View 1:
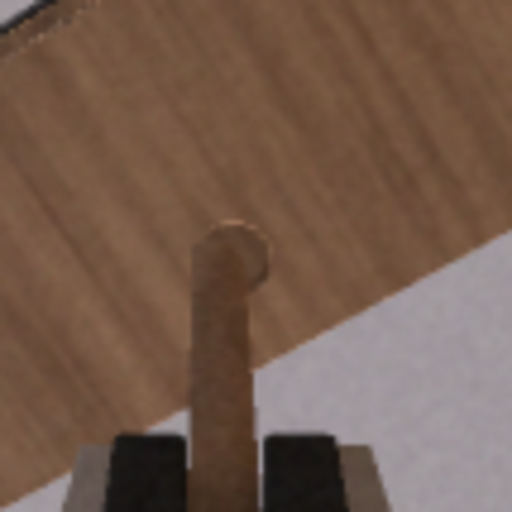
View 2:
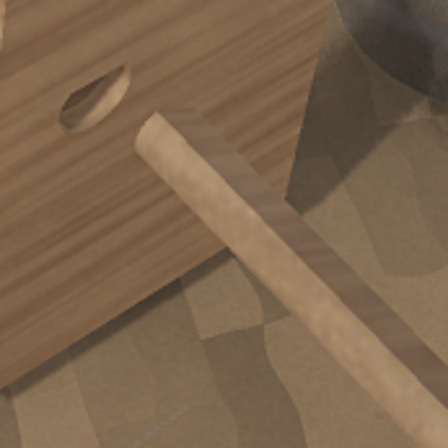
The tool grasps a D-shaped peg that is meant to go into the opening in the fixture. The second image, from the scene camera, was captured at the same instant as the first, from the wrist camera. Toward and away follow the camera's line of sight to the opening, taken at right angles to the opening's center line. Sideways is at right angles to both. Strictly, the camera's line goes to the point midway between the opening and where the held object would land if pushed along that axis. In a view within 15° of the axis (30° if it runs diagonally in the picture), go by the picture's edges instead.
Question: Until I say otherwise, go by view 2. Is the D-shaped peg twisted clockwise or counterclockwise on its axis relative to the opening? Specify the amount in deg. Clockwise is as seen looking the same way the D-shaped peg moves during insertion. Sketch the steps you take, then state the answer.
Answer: Across its tip, its midline runs from (150, 148) to (179, 103)
Matched to the opening, that would run from (161, 144) to (168, 107)
So it's rolled about 31° clockwise
Answer: Clockwise, 31°
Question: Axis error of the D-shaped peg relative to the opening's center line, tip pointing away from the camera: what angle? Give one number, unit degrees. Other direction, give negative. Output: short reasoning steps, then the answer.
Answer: Tip at (164, 126)
50 mm back along its center line: (421, 389)
If it were straight, that would be at (427, 385)
The difference has a component of 1.3 px closer to the camera
At about 2.52 px/mm, that's 1.3 / 2.52 = 0.5 mm
Its rear end leans asin(0.5 / 50) = 1° that way, so its tip points farther from the camera
Answer: 1
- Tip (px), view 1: (211, 272)
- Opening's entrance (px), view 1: (233, 259)
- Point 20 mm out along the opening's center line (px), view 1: (235, 311)
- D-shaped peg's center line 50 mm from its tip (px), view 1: (214, 441)
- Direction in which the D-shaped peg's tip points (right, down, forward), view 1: [0.04, -0.34, 0.94]
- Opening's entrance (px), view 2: (95, 98)
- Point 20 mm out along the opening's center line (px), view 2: (193, 196)
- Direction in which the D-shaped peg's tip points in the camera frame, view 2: [-0.63, -0.61, 0.47]
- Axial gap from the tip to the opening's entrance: 10.0 mm
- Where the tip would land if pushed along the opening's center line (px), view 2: (116, 77)
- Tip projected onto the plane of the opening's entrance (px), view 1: (212, 248)
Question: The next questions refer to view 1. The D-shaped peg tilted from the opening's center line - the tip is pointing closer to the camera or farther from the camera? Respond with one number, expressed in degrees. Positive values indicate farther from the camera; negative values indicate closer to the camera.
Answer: -1
